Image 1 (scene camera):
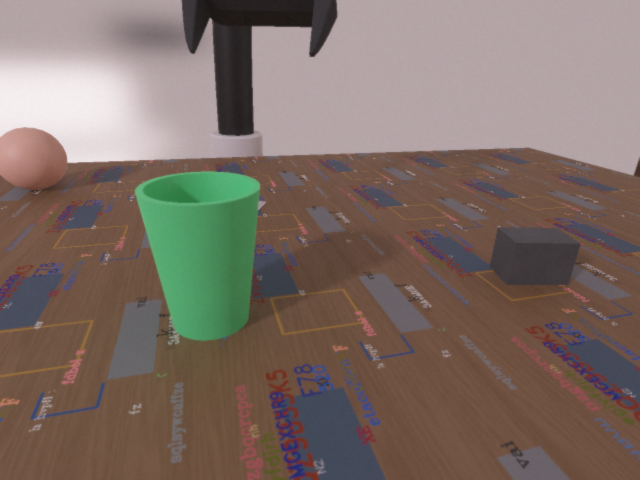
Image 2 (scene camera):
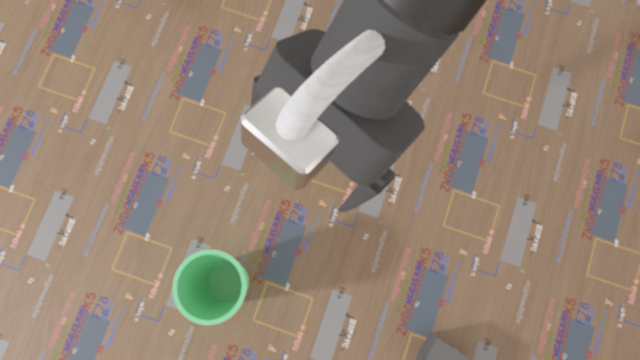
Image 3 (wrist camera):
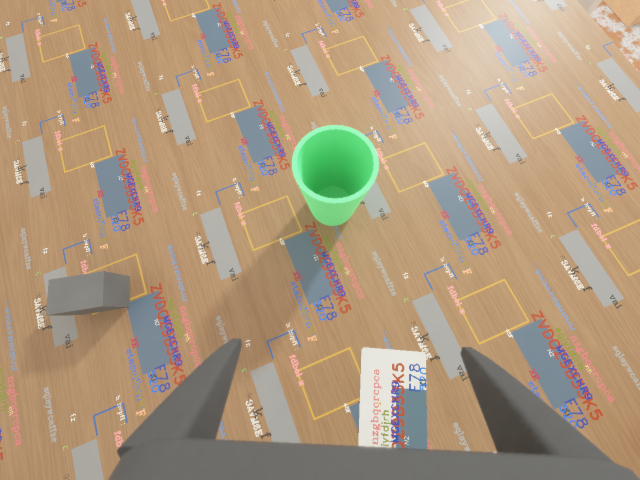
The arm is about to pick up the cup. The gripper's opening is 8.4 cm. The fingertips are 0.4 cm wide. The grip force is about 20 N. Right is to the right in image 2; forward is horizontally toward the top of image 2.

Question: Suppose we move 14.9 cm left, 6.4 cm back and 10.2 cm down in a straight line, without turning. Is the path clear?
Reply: No.
